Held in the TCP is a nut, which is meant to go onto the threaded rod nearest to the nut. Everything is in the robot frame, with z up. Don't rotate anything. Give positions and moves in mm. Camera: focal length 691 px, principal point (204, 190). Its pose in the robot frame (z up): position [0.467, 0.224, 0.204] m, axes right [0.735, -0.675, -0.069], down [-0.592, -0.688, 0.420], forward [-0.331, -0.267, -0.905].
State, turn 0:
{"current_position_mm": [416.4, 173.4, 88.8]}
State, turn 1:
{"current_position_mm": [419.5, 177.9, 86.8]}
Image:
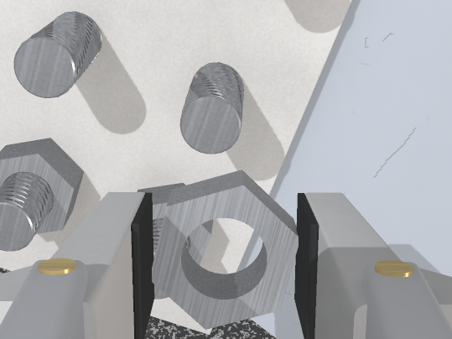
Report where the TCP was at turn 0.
[416.4, 173.4, 88.8]
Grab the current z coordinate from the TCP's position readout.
86.8
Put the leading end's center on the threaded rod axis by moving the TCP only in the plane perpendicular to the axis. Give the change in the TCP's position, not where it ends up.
[3.2, 11.3, 0.0]
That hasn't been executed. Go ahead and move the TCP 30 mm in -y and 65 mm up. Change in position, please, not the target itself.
[0.0, -30.0, 65.0]
